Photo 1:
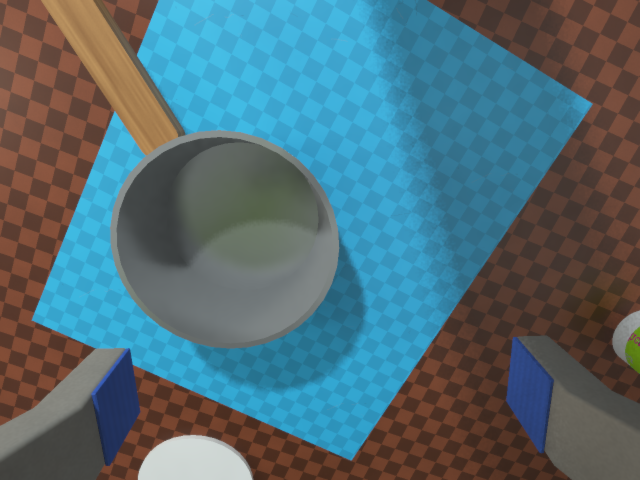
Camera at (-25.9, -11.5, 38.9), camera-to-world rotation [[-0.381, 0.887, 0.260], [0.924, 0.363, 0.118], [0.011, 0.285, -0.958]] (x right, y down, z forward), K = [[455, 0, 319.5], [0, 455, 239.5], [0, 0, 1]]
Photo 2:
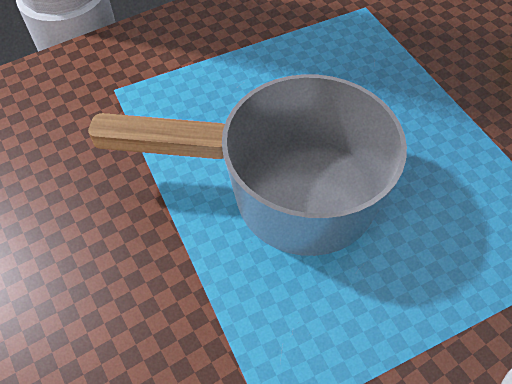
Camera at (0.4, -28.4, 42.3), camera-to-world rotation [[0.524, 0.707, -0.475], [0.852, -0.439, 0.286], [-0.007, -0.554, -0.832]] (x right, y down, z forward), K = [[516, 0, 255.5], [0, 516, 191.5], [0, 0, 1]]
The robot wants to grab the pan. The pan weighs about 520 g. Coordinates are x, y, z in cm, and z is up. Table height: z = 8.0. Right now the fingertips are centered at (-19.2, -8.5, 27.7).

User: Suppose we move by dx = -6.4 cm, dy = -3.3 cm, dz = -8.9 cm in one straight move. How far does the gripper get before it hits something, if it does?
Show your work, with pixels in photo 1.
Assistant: Path of the gripper's tip: (322, 374) to (304, 109)
Height above the table: 19.7 cm to 10.7 cm
Nothing is in the way.
Answer: All the way

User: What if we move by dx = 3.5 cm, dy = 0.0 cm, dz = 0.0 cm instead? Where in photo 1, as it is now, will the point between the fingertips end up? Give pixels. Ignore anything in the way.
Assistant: (279, 467)

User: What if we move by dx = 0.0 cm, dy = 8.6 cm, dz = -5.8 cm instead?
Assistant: (505, 362)

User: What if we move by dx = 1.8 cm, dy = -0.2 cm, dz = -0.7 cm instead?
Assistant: (295, 407)

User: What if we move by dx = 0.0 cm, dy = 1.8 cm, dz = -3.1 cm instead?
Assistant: (368, 342)
